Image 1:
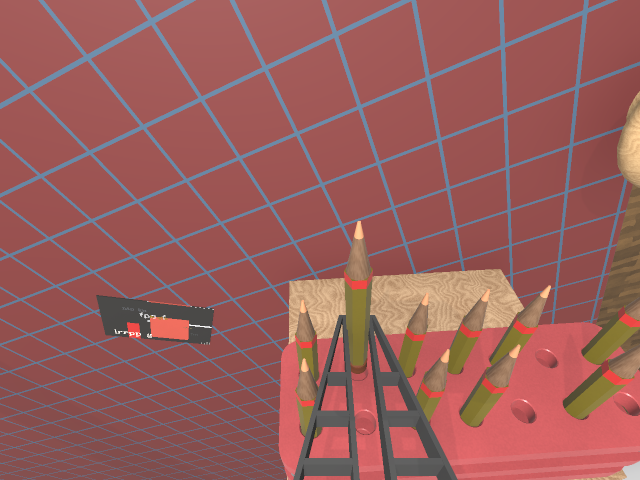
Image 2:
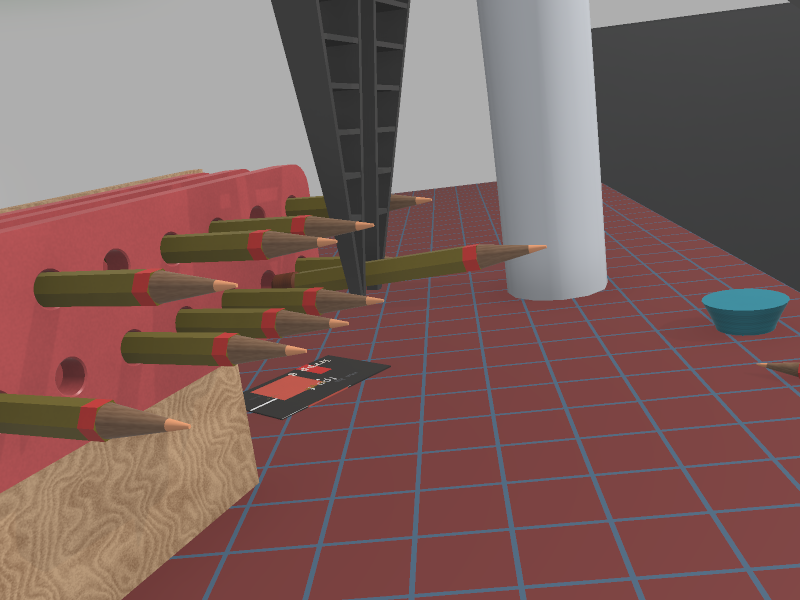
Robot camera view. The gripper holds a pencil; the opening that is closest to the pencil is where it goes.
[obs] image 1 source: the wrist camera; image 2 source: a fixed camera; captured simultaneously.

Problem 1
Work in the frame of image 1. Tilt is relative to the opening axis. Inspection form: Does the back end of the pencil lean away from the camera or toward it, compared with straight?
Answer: The back end leans 6° toward the camera.
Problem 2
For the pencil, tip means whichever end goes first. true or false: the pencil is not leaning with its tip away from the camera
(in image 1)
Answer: false
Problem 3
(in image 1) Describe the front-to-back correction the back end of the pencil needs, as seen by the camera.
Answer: Leaning away from the camera
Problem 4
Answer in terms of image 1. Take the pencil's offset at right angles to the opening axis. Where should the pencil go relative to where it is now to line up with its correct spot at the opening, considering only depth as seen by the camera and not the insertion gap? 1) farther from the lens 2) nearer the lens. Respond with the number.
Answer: 2
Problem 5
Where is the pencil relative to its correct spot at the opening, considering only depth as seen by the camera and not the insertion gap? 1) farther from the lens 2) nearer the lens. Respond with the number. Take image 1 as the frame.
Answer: 1
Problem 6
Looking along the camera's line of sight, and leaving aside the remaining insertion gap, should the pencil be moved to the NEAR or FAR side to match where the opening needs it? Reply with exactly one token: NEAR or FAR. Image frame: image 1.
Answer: NEAR
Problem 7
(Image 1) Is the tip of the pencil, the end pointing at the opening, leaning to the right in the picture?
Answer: Yes
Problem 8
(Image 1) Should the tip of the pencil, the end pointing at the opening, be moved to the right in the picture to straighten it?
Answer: No
